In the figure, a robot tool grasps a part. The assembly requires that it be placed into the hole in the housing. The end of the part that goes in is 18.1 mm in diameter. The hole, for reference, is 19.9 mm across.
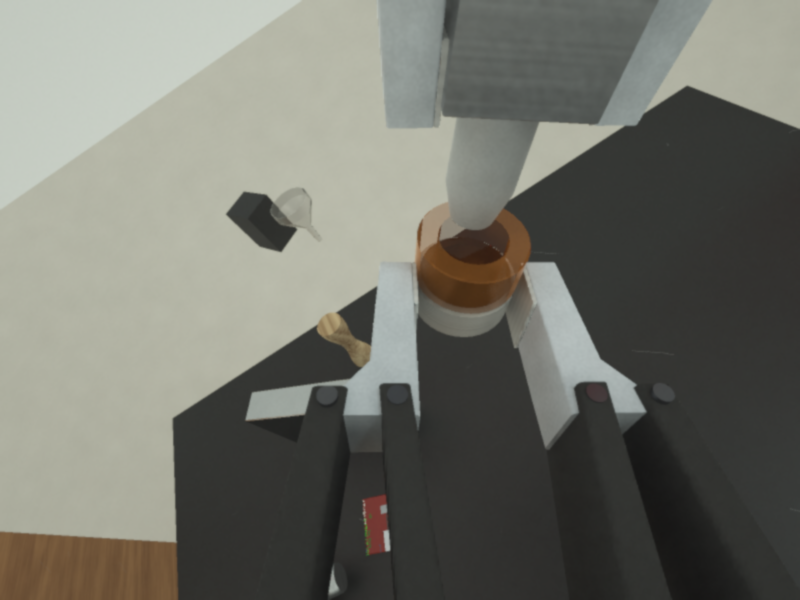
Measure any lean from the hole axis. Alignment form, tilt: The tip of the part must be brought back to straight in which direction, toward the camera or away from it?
The tip must be brought back 2° away from the camera.
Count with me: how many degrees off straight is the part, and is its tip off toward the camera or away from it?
2 degrees, toward the camera.
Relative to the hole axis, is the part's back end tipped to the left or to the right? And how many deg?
2° right
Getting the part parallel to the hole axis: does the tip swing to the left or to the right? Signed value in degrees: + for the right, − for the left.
2
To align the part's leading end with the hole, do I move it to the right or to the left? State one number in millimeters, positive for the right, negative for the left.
2.1
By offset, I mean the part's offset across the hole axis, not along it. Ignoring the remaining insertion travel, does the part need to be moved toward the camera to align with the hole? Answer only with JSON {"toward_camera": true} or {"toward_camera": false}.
{"toward_camera": true}
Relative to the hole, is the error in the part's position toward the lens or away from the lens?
Away from the lens
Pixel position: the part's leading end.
[471, 214]
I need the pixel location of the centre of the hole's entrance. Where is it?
[473, 237]
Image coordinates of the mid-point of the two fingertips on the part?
[503, 98]
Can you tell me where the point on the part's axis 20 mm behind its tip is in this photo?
[488, 151]
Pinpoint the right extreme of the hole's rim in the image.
[509, 244]
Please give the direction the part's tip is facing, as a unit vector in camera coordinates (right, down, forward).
[-0.07, 0.58, 0.81]
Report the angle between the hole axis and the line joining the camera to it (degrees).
45
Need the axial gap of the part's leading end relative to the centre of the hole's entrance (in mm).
2.4
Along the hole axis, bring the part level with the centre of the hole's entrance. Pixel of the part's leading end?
[470, 220]
